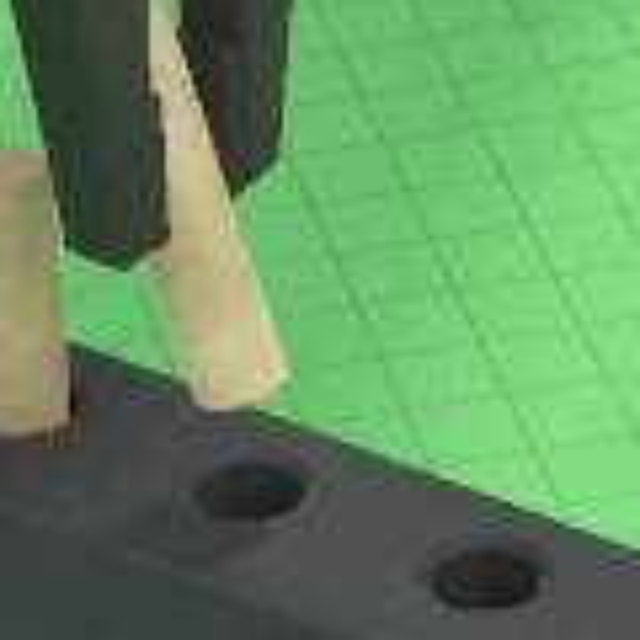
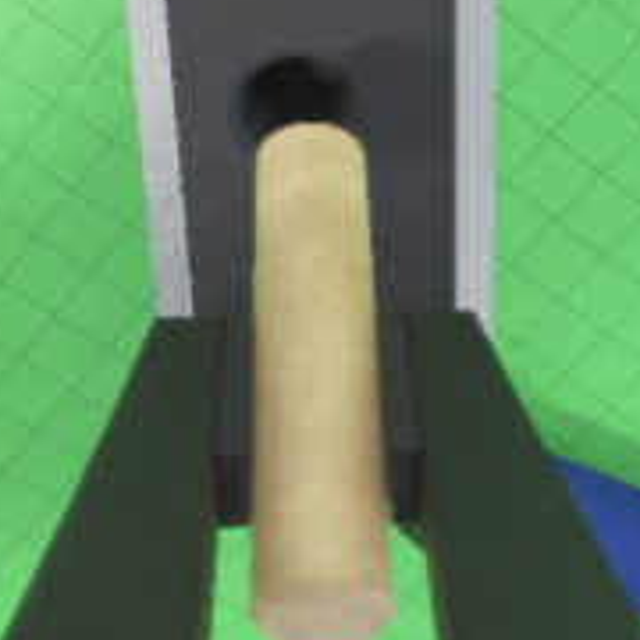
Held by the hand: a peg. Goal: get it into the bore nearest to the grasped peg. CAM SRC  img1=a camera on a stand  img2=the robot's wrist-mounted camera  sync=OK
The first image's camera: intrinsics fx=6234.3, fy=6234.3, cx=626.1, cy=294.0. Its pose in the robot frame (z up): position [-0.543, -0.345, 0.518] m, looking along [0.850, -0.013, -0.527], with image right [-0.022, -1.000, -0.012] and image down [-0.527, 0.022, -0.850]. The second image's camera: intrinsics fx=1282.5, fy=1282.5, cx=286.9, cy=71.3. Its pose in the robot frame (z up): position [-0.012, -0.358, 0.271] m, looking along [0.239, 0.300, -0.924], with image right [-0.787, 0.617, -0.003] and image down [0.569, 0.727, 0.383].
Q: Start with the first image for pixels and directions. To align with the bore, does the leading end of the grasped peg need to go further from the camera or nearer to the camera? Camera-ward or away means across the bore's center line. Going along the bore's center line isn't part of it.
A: Further

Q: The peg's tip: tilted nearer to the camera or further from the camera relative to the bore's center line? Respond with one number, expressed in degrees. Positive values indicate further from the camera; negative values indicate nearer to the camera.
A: -13

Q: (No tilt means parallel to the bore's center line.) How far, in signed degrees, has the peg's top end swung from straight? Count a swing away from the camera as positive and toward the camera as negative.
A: +13°

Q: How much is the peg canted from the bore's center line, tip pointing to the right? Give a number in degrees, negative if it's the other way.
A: 15

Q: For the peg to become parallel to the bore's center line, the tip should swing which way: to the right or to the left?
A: Left
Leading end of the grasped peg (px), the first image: (243, 392)
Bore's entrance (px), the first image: (248, 483)
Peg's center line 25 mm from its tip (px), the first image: (172, 181)
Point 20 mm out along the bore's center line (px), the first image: (240, 327)
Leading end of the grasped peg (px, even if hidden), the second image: (310, 156)
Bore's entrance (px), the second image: (295, 113)
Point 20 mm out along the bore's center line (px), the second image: (295, 201)
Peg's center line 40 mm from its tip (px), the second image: (320, 537)
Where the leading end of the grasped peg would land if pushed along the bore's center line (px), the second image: (308, 102)
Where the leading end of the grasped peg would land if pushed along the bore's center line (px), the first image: (248, 493)

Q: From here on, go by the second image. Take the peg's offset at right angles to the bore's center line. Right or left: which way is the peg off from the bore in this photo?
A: It's off to the right.
